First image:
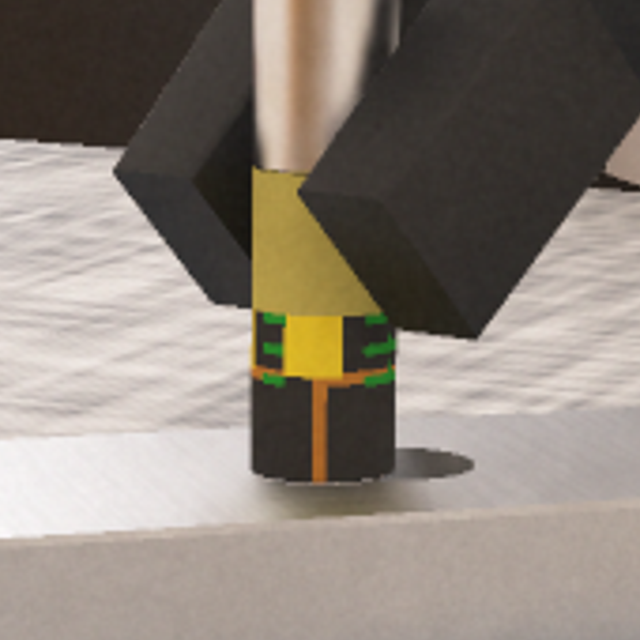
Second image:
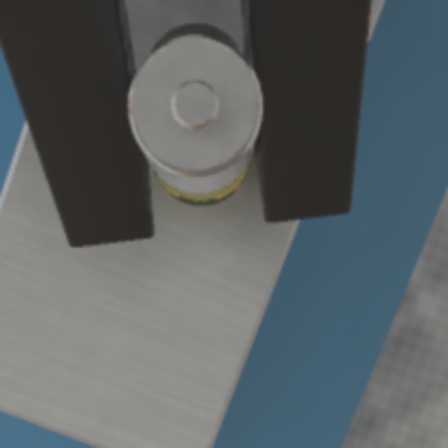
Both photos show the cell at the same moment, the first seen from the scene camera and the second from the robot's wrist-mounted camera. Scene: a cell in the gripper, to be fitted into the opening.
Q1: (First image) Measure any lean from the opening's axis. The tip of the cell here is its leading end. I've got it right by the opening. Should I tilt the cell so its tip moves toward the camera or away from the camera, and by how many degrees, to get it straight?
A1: Tip away from the camera, 2°

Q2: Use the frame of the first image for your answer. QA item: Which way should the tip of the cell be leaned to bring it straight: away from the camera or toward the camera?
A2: The tip should be leaned 2° away from the camera.

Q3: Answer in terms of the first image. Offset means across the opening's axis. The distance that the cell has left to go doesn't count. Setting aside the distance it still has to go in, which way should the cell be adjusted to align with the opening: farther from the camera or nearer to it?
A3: Farther
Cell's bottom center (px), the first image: (322, 473)
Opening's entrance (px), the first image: (399, 463)
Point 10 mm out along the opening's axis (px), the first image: (403, 330)
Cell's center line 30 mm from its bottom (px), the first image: (326, 62)
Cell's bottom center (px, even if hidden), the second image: (201, 155)
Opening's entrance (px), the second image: (196, 79)
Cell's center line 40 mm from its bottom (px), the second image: (196, 112)
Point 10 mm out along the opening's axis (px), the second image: (199, 67)
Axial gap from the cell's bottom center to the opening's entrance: 0.4 mm
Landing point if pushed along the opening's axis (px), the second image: (201, 156)
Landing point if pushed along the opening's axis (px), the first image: (322, 478)
